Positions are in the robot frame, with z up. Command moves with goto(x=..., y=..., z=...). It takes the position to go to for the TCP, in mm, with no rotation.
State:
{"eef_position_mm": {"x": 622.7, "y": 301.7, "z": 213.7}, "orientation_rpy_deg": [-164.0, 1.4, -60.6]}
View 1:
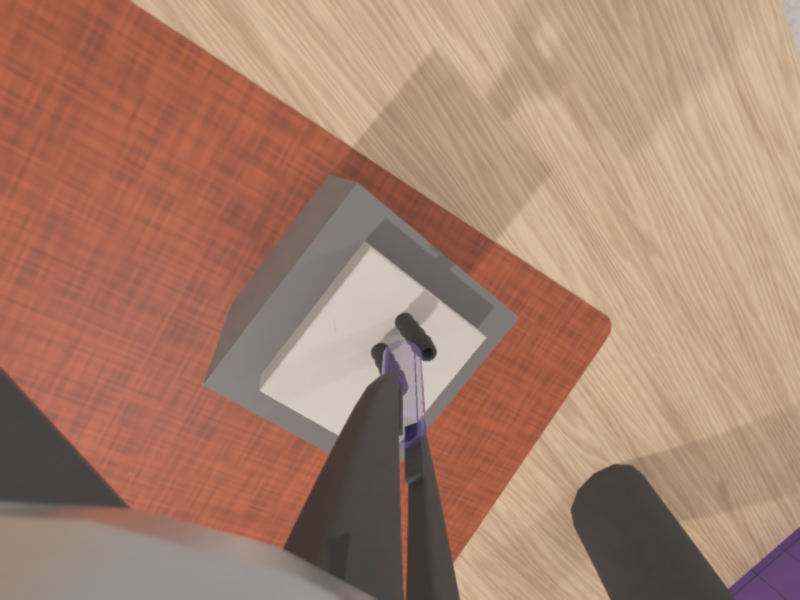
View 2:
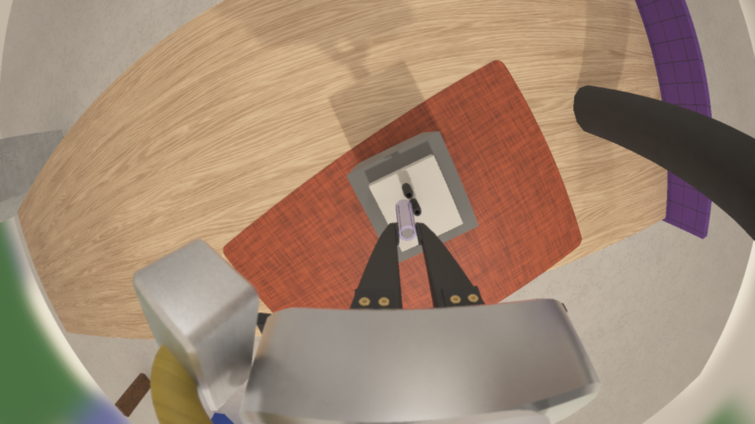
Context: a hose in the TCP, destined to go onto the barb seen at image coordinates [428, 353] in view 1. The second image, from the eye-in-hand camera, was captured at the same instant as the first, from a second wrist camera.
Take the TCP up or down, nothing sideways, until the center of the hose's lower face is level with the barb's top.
goto(x=622.7, y=301.7, z=211.7)

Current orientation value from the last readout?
[-164.0, 1.4, -60.6]
